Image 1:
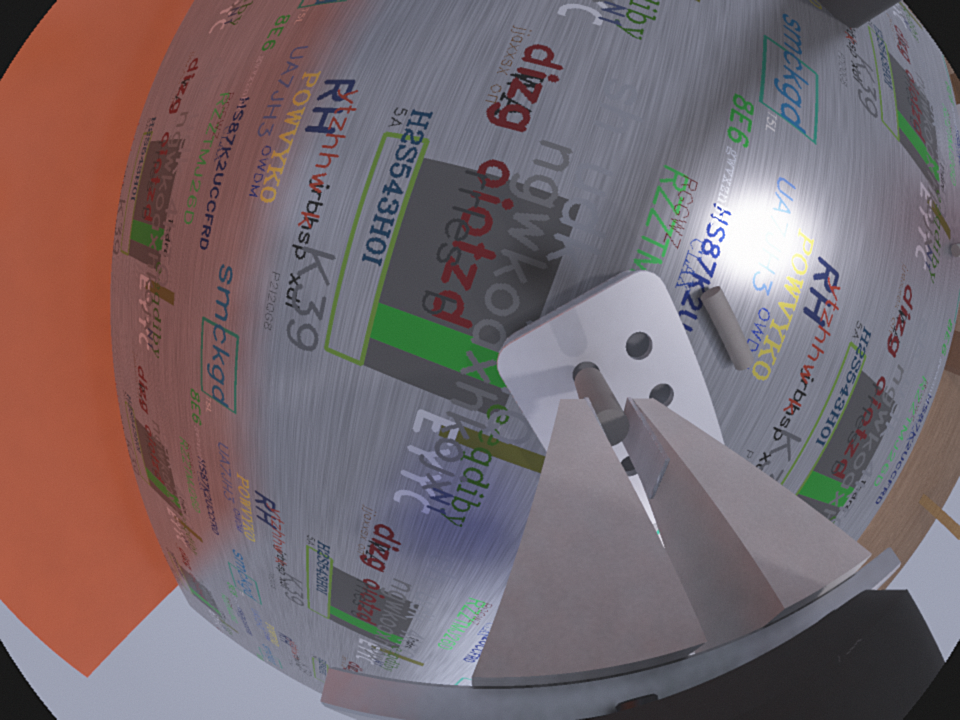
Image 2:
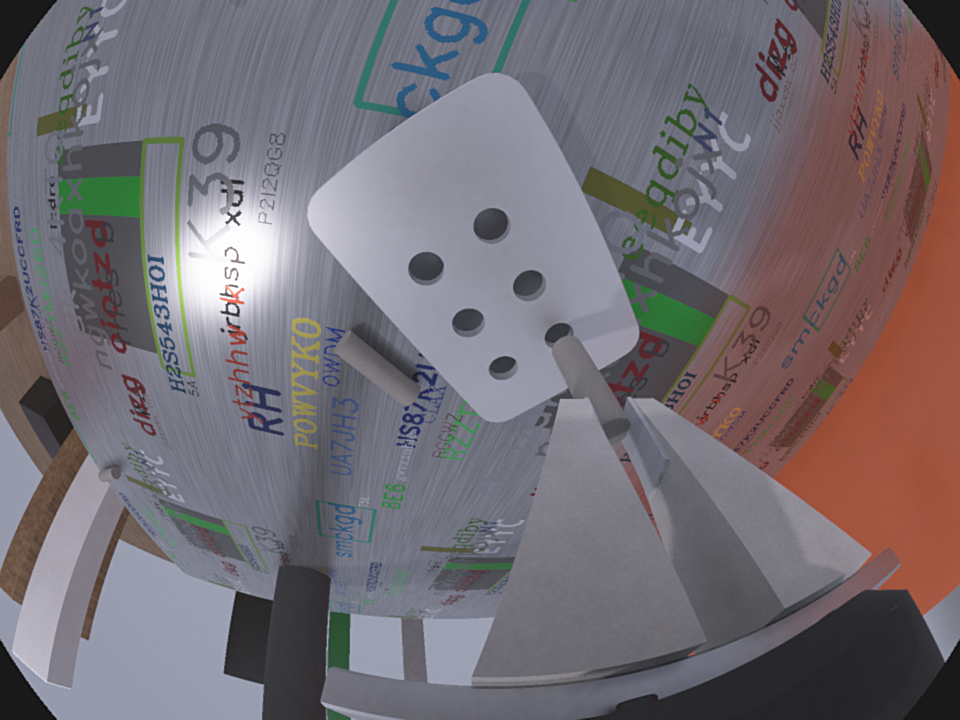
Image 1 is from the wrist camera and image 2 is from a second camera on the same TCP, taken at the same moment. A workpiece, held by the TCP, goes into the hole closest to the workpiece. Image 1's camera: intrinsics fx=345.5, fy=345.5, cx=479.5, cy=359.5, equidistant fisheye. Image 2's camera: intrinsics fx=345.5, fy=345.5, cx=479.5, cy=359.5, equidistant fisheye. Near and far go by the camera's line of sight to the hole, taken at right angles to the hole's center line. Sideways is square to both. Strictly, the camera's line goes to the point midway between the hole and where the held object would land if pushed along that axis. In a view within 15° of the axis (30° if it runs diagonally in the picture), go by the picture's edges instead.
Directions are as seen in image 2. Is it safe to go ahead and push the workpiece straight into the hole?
Yes. It's lined up and straight, so guide it straight in.
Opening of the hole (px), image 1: [586, 375]
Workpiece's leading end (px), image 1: [589, 381]
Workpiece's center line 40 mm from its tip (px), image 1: [608, 426]
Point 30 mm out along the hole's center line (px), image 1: [598, 402]
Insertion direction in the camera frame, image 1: [0.16, -0.25, 0.95]
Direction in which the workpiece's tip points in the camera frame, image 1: [0.16, -0.25, 0.95]
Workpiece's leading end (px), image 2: [566, 349]
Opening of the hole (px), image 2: [559, 336]
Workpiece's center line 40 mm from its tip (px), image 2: [610, 429]
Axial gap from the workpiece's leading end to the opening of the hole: 8.8 mm
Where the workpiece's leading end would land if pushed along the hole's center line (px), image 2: [559, 336]
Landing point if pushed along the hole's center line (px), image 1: [586, 375]
